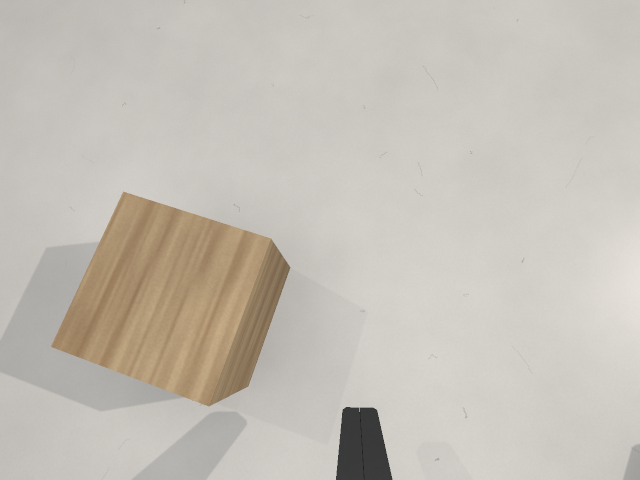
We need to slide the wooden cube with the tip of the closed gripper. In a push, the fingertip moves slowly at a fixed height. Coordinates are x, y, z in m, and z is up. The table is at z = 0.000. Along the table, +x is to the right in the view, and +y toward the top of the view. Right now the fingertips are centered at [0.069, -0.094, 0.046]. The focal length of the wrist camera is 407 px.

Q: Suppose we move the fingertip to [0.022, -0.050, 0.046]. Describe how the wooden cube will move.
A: It slides, and turns counterclockwise by about 15° (seen from above).

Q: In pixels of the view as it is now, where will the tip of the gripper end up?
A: [216, 272]
